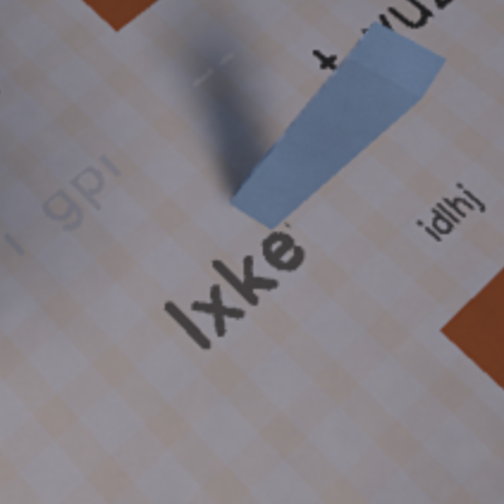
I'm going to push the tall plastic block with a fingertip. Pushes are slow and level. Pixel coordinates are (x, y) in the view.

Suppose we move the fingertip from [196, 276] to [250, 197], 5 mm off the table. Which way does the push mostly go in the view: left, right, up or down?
up

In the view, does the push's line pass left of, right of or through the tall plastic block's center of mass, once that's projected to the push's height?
Left of it

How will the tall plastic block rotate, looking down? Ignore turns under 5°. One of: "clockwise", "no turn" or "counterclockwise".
clockwise
